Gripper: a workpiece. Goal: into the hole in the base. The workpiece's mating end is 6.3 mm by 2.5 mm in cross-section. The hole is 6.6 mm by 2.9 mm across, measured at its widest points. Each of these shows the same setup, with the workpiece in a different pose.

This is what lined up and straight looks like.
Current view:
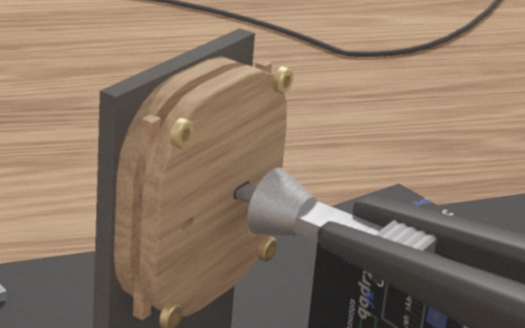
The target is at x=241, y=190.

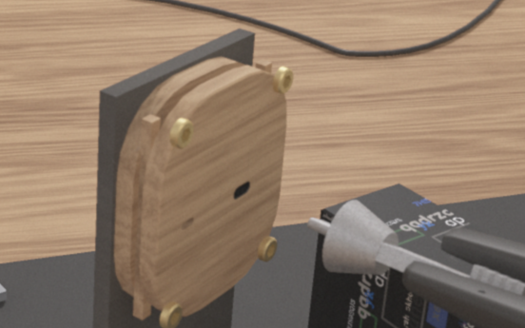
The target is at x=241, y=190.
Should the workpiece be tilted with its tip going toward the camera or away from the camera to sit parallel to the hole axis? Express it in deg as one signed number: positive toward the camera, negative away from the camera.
0

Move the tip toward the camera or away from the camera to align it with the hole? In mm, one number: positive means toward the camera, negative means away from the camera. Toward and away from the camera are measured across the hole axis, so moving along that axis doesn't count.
-11.3

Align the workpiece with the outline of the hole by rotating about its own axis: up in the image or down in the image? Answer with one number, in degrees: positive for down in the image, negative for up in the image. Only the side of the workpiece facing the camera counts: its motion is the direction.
30

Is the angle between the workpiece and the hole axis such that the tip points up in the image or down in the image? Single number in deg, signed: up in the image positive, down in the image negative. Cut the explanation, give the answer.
0
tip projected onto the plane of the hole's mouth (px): x=218, y=185
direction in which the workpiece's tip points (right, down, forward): [-0.75, -0.27, 0.60]
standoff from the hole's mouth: 25.3 mm
